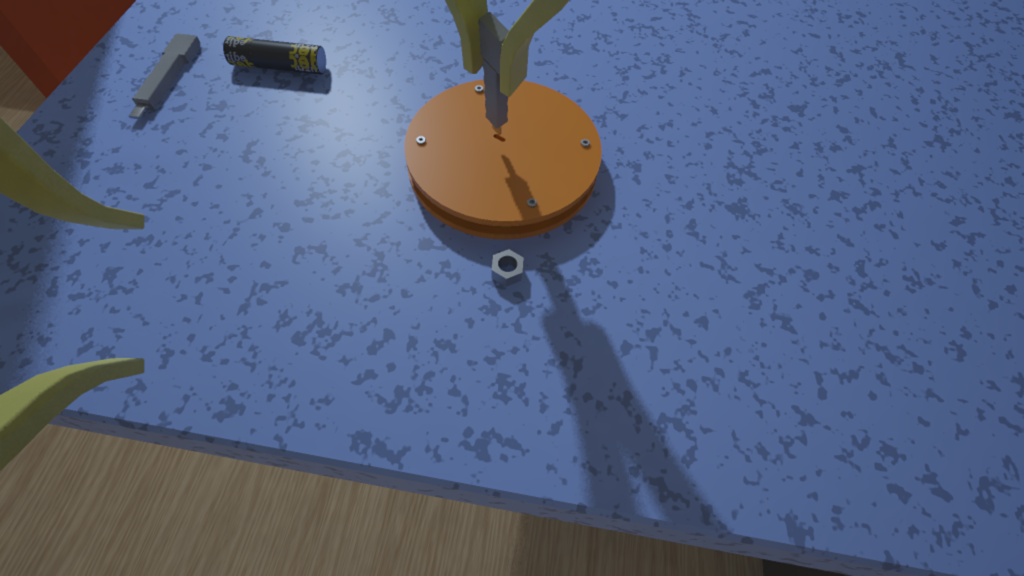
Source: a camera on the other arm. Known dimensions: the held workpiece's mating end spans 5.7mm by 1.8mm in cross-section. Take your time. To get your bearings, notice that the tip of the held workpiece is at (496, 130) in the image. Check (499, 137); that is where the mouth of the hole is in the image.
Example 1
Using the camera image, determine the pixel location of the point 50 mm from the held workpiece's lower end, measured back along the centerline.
(495, 54)
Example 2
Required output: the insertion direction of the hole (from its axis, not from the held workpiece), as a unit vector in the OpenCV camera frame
[-0.04, 0.51, 0.86]
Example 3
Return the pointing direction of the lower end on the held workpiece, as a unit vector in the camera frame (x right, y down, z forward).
[-0.01, 0.26, 0.97]
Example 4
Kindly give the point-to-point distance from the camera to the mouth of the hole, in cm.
26.1 cm
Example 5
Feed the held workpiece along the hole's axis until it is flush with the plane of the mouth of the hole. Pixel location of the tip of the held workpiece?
(496, 142)
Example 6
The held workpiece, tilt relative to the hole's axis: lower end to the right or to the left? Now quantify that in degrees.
Right, 1°
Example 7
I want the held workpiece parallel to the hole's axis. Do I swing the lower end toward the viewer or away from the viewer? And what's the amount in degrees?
Toward, 15°
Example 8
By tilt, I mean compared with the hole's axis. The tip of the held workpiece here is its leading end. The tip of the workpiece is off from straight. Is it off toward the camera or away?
away
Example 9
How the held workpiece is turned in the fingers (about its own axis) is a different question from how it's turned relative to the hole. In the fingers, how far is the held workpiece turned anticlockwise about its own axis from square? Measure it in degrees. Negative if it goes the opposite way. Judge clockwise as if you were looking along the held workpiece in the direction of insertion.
-15
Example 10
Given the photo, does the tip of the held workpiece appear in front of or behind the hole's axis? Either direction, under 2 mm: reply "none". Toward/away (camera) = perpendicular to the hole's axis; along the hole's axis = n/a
In front
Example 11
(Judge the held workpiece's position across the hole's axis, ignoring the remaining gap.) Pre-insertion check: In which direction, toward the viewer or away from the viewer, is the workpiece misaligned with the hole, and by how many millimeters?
Toward the viewer, 3.4 mm
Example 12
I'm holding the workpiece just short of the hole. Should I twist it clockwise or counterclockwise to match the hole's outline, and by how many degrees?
Counterclockwise, 16 degrees.
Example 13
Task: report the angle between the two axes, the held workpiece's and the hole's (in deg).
15°
